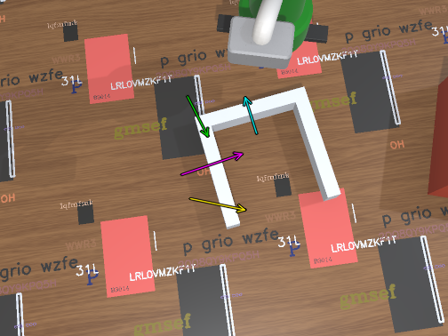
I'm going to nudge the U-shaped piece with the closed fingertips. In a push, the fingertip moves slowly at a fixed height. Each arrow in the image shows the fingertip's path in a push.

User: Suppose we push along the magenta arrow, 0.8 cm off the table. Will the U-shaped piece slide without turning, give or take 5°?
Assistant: Yes
